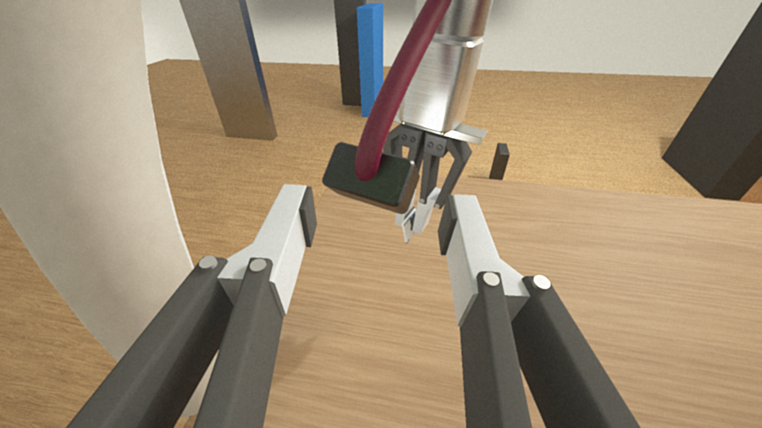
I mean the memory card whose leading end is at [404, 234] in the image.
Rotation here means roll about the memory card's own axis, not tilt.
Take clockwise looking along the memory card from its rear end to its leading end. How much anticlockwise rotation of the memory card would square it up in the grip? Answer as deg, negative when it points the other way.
19
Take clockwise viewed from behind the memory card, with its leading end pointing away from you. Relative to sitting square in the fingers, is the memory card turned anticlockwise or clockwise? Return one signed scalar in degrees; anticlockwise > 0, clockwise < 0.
-19
